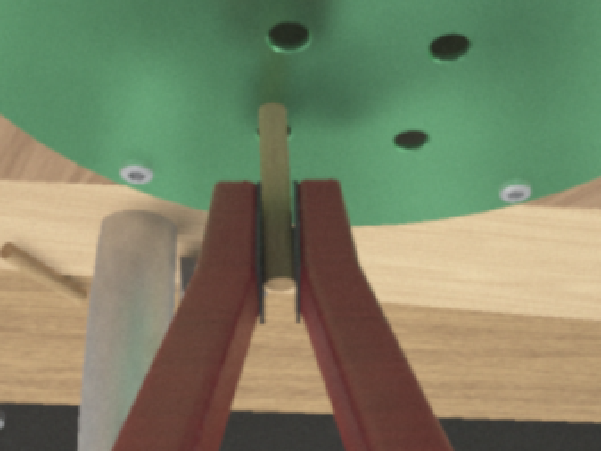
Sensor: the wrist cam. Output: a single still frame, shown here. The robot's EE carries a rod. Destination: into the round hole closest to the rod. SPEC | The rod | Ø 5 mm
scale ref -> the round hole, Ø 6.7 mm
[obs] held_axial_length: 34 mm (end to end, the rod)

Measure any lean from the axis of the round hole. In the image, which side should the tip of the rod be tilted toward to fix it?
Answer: Right
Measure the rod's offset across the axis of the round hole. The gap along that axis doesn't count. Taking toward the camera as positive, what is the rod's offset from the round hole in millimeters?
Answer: 7 mm
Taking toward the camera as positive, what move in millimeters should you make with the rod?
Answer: -7 mm
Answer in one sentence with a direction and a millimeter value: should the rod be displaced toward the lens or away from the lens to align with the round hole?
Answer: It should be displaced 7 mm away from the lens.
